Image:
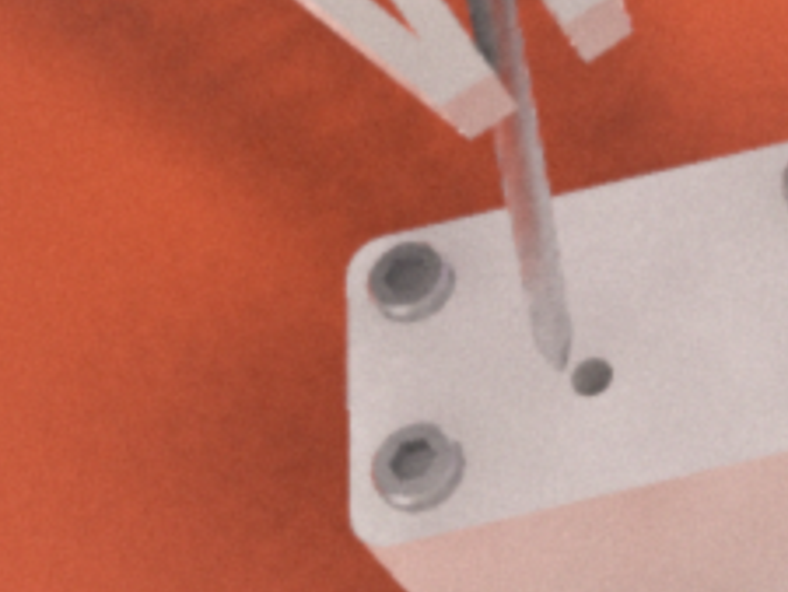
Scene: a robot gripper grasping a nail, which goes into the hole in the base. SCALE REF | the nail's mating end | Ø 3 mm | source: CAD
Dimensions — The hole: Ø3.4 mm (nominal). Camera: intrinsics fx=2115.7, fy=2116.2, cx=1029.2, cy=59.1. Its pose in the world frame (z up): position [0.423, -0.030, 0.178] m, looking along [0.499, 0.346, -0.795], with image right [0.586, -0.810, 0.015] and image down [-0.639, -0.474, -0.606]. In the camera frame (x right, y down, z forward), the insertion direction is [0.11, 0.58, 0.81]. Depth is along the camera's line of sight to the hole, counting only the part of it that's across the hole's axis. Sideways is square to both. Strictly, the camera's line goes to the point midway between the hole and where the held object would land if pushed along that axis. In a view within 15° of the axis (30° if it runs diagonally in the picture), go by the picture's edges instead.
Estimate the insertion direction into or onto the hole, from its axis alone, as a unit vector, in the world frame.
[0.09, -0.08, -0.99]
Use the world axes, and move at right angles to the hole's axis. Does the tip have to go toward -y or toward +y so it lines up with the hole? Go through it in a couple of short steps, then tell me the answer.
Move to the right ≈ 1.9 mm, along [0.93, -0.35, 0.12]
Move further from the camera ≈ -1.7 mm, along [0.35, 0.93, -0.05]
y: 1.9 × -0.35 + -1.7 × 0.93 = -2.2 mm
So: -y
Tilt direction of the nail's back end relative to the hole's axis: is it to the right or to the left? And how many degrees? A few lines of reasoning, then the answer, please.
Tip at (560, 372)
30 mm back along its center line: (514, 123)
If it were straight, that would be at (430, 162)
The difference has a component of 92.0 px to the right
At about 15.44 px/mm, that's 92.0 / 15.44 = 6.0 mm
Its back end leans asin(6.0 / 30) = 12° that way, so its tip points to the left
So: 12° right
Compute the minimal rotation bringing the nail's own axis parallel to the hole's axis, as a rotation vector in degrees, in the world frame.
[-4, -11, 1]
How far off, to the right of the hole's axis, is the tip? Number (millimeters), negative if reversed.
-1.9
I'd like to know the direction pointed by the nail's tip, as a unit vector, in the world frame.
[-0.09, -0.01, -1.00]
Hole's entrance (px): (591, 377)
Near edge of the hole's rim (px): (601, 392)
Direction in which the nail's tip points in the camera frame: [-0.06, 0.67, 0.74]
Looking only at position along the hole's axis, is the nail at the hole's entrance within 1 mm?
Yes
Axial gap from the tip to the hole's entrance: 0.2 mm
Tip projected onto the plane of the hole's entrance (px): (561, 373)
